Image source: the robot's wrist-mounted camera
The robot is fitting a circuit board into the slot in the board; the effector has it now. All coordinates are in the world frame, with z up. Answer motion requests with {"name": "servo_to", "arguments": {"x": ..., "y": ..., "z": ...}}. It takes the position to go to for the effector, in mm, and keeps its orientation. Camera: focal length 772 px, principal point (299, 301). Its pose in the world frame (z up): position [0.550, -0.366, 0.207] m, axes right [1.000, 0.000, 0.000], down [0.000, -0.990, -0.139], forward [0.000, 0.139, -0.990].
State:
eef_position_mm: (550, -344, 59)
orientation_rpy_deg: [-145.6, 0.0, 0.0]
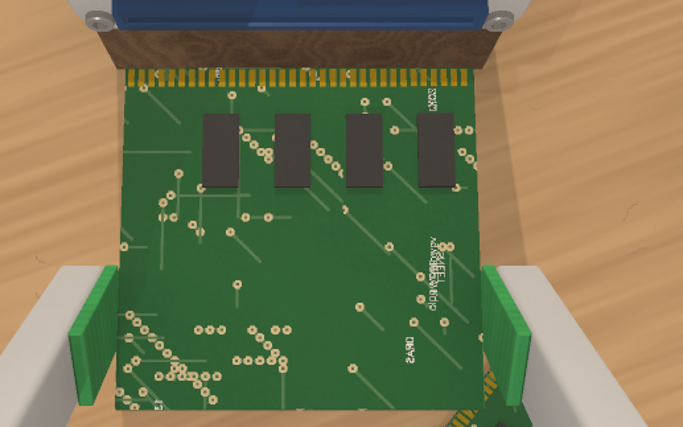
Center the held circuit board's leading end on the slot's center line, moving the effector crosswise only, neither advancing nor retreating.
{"name": "servo_to", "arguments": {"x": 550, "y": -344, "z": 59}}
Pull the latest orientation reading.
[-145.6, 0.0, 0.0]
